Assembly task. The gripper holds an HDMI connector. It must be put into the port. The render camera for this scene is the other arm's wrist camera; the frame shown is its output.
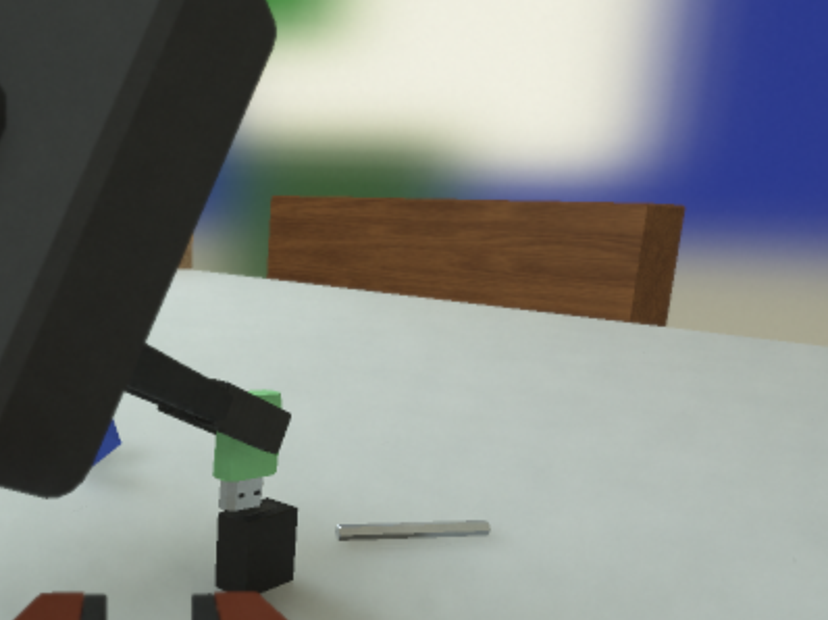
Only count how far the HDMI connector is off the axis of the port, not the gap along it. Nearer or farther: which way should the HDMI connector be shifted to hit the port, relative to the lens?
Farther
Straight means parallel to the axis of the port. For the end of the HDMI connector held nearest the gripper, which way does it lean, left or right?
right
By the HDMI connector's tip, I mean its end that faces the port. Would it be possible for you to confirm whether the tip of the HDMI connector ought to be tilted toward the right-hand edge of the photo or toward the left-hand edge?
It ought to be tilted toward the right-hand edge.
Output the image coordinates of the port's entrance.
(258, 509)
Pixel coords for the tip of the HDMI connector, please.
(242, 506)
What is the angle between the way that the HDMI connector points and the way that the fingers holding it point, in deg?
68.3
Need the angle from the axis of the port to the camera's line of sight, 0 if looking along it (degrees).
71.0
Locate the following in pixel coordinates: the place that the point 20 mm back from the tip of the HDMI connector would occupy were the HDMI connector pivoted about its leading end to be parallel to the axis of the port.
(245, 437)
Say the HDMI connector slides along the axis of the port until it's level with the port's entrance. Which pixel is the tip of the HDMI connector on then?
(241, 515)
